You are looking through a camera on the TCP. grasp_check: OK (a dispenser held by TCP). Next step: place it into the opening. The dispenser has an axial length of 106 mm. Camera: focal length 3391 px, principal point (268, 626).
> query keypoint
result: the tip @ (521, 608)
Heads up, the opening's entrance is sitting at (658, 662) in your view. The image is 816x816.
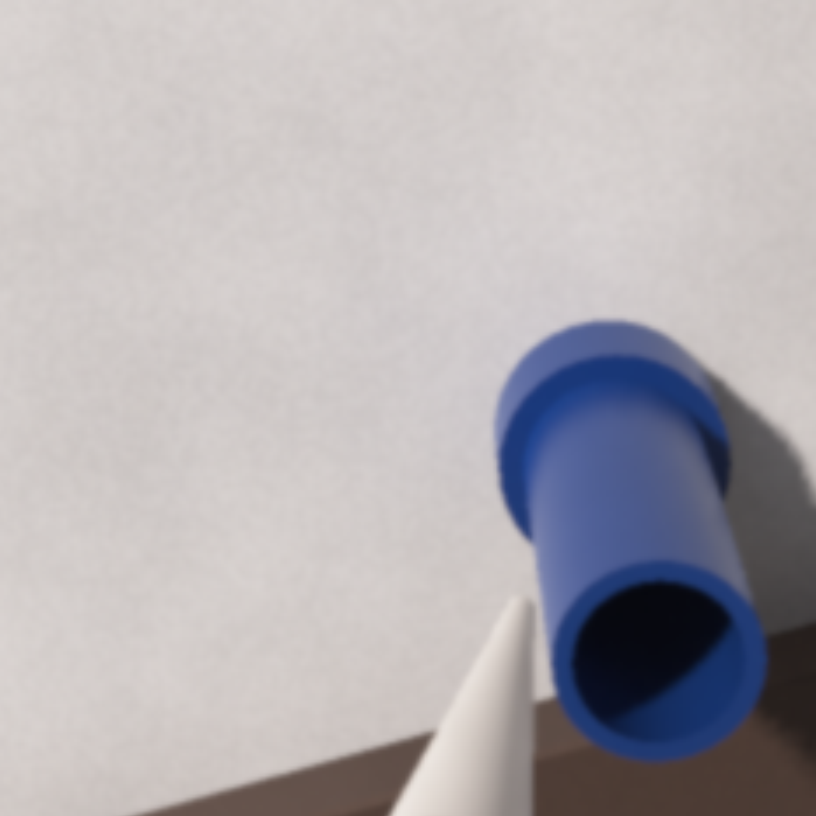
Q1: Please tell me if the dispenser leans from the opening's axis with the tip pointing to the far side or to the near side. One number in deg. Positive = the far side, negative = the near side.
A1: +3.5

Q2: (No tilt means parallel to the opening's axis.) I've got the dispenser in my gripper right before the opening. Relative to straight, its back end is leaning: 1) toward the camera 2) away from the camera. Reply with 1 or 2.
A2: 1

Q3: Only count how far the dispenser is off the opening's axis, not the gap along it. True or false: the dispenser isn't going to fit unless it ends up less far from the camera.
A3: False

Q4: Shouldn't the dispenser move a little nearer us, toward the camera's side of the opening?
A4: No

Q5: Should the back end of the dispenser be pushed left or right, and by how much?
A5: Right, 6.4°
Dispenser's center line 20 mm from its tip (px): (489, 727)
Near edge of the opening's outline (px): (644, 581)
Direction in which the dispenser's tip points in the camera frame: [0.15, -0.30, 0.94]
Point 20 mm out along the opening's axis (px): (683, 776)
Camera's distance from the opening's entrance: 23.0 cm
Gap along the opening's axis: 36.2 mm
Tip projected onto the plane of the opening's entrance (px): (499, 423)
